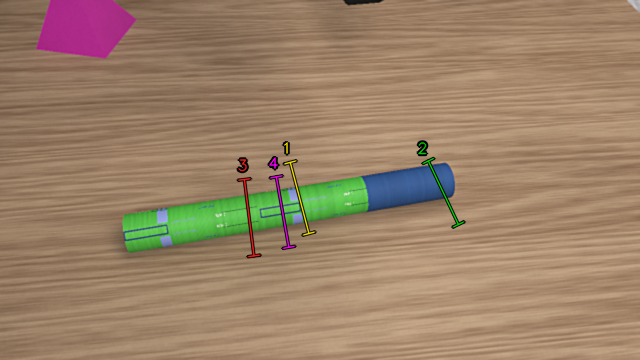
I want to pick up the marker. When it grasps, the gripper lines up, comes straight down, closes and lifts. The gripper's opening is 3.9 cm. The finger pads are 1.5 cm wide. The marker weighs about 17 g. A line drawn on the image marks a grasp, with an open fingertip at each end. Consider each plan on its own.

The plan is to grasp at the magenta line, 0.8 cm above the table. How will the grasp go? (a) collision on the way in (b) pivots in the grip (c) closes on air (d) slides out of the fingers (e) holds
e

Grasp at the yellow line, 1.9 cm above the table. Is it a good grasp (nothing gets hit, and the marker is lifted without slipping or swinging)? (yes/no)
no

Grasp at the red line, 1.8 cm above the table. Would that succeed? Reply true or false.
false
